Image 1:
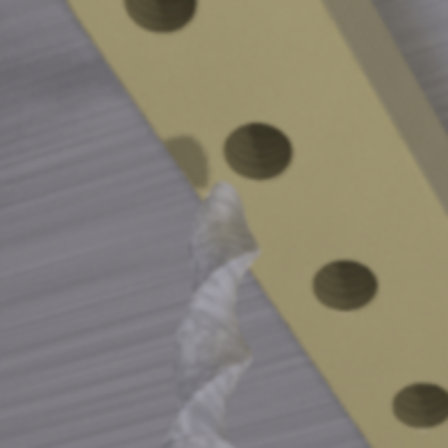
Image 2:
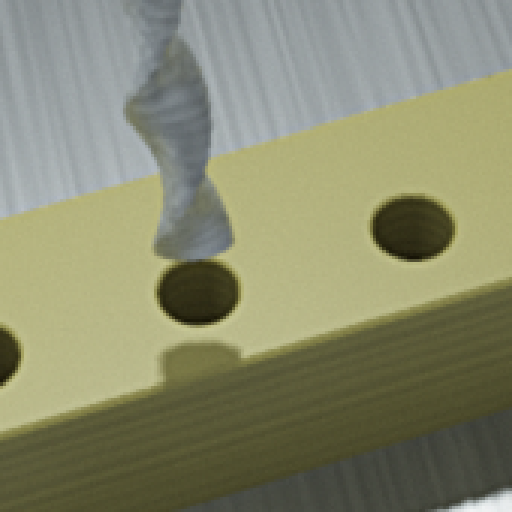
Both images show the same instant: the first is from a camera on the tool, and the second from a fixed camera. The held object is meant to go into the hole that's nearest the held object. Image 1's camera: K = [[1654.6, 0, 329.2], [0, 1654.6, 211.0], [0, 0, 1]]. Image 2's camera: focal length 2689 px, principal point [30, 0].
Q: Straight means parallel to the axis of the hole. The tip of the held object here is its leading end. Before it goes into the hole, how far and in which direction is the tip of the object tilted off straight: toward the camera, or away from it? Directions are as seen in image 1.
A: 4° away from the camera
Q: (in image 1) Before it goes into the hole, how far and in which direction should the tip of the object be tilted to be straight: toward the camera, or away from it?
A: 4° toward the camera
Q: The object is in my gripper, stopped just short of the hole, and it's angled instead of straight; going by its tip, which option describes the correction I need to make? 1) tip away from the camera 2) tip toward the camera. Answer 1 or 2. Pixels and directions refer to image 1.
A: 2
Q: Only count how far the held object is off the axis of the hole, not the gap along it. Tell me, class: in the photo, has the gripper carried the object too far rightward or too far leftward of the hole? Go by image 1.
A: It has carried it too far leftward.
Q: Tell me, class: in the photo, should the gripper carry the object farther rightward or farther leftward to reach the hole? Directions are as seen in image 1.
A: It should carry it farther rightward.
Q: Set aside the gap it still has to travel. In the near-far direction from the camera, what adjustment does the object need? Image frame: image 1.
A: Move it nearer the camera.
